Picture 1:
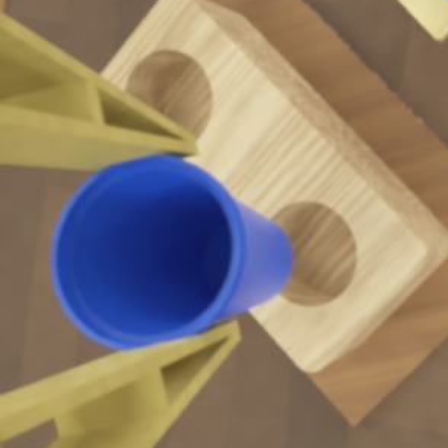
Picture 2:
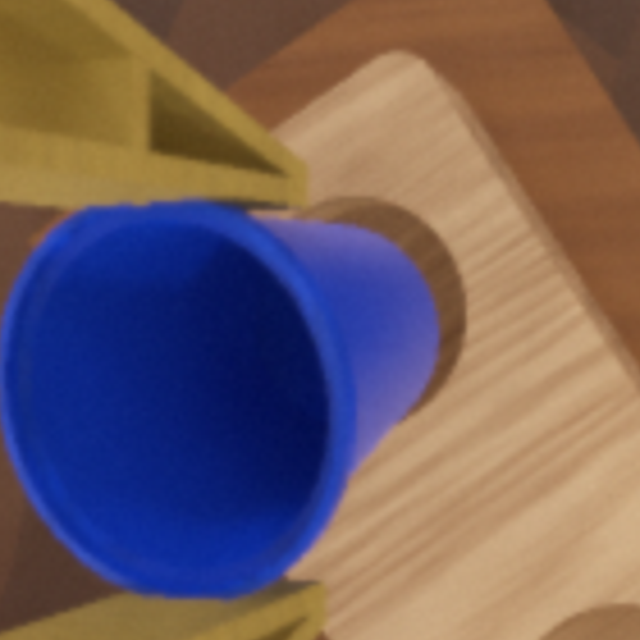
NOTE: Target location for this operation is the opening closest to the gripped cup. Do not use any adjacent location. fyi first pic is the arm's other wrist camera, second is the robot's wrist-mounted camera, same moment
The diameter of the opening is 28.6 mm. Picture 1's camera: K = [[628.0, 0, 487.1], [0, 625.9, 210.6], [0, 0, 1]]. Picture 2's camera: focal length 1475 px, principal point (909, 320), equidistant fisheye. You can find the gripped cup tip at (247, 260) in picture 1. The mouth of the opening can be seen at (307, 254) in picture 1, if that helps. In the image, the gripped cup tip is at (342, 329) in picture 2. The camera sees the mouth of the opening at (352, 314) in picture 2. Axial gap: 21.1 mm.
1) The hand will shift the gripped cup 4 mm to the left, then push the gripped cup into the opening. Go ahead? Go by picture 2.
No. Swing the gripped cup's back end 9° to the right and 8° toward the top of the picture, pivoting on its tip. Then make that move, and push it straight in.
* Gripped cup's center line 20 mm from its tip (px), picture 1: (202, 256)
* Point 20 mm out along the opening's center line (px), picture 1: (266, 264)
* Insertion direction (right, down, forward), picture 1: [0.21, -0.05, 0.98]
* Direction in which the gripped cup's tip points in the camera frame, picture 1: [0.08, 0.12, 0.99]
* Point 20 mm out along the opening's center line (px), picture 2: (308, 313)
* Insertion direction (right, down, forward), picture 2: [-0.13, 0.00, 0.99]
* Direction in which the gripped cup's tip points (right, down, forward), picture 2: [0.03, -0.15, 0.99]
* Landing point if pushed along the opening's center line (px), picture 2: (385, 328)
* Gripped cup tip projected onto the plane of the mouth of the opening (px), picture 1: (292, 250)
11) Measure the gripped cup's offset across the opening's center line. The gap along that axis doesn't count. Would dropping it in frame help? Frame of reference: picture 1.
Yes
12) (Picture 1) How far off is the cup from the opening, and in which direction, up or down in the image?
2 mm up
